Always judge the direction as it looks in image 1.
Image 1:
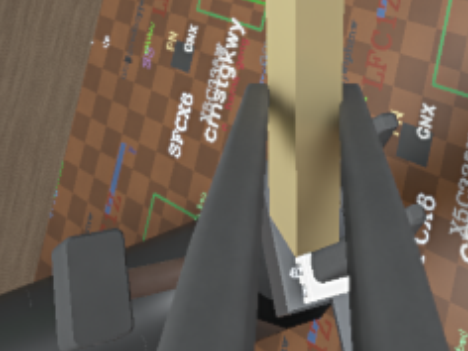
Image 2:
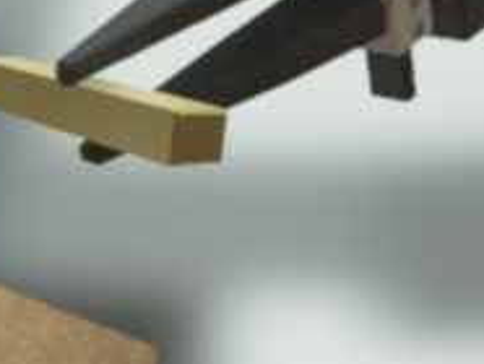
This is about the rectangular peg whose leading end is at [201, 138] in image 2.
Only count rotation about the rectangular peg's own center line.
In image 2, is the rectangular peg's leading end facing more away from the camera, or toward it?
toward

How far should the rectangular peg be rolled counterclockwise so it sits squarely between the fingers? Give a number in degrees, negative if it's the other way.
-26
